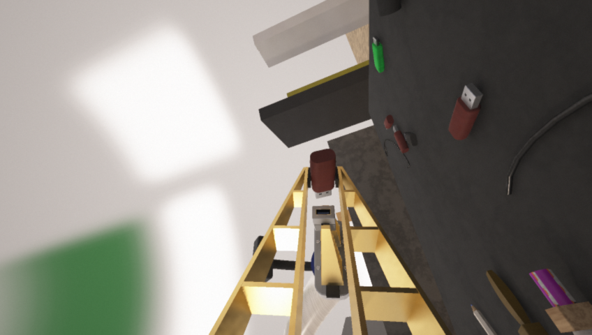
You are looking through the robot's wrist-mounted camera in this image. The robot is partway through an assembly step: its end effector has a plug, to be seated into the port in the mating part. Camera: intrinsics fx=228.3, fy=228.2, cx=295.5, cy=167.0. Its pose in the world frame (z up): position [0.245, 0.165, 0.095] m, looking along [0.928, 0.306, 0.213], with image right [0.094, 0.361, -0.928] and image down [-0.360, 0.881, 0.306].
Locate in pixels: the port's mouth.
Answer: (323, 211)

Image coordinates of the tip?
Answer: (323, 194)

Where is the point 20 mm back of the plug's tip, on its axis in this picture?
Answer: (322, 179)

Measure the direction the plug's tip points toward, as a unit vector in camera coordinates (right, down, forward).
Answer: [0.10, 0.62, 0.78]

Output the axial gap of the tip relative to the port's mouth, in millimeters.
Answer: 29.9

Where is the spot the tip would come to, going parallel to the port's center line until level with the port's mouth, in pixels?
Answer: (325, 211)

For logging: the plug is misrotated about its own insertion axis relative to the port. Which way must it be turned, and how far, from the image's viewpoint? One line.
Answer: clockwise 15 degrees

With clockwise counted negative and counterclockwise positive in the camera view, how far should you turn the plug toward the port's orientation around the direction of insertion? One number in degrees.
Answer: -15°

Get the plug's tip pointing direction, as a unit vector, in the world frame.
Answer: [0.51, 0.82, 0.27]

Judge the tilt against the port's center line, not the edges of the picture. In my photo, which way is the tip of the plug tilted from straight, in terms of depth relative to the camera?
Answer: Toward the camera

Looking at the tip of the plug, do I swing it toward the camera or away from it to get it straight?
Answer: Away

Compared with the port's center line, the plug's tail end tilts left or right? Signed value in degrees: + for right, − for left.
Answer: +4

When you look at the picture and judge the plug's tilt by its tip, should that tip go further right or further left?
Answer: The tip should go further right.

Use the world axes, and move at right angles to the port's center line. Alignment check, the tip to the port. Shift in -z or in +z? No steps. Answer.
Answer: +z

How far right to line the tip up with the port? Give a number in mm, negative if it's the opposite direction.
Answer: -2.1

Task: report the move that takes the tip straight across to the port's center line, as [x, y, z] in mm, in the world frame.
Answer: [-0.1, -0.4, 2.0]

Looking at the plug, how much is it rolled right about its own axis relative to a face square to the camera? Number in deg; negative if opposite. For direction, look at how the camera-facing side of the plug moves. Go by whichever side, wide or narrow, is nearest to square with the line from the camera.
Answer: +16

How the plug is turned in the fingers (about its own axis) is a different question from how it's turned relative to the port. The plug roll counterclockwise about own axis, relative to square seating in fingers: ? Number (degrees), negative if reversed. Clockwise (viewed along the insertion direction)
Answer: +15
